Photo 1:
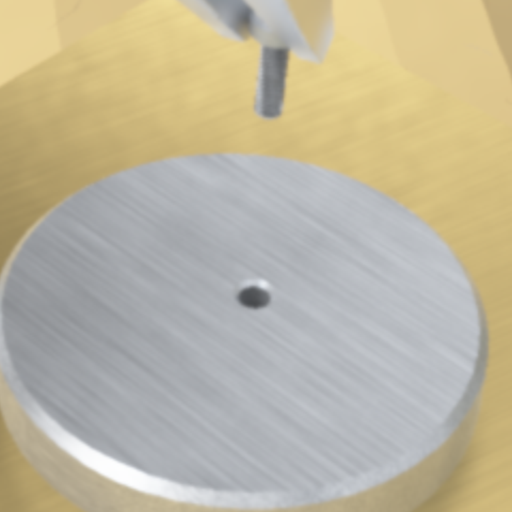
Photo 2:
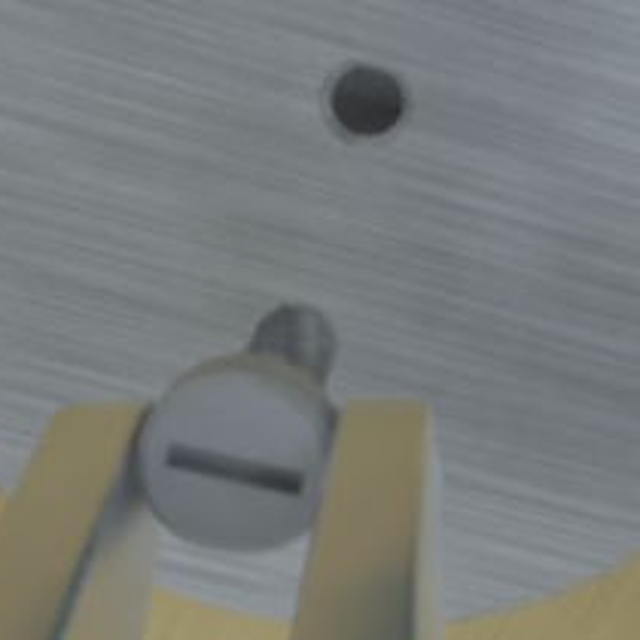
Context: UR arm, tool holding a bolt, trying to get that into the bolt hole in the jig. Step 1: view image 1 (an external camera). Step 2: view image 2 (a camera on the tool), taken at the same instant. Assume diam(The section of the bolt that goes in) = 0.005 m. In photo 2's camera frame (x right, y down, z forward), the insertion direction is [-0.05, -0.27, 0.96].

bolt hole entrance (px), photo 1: [254, 293]
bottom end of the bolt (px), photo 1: [268, 111]
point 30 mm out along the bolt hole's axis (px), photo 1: [261, 173]
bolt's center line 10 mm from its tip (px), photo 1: [273, 64]
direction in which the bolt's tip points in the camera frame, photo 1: [-0.02, 0.81, 0.59]
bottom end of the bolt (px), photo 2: [297, 341]
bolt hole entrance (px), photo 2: [365, 103]
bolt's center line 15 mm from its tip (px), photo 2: [254, 430]
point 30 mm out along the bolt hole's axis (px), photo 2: [303, 187]
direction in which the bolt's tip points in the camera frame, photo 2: [-0.08, -0.25, 0.97]
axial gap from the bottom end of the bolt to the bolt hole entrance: 49 mm
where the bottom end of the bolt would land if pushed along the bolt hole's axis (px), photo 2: [399, 158]
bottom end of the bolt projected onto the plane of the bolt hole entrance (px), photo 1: [256, 314]

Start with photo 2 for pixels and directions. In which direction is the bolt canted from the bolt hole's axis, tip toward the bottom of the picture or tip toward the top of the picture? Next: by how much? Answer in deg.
1.3° down

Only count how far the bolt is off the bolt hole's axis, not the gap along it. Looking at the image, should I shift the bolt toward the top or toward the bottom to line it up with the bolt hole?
Shift it toward the top of the image.

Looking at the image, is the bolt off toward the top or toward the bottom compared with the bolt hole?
It's off toward the bottom of the image.

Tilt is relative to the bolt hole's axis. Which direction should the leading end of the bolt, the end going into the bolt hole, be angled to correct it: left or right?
right

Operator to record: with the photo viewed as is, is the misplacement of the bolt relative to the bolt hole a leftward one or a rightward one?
Rightward

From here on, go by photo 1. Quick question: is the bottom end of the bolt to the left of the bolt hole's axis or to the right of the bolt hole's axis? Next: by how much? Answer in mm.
1 mm right

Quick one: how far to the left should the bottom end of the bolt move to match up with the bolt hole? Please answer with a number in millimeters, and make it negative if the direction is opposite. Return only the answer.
1

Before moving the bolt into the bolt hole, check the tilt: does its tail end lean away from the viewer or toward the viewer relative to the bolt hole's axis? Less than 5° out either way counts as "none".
none

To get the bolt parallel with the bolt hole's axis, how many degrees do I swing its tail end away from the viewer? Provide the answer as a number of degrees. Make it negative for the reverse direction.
-0.4
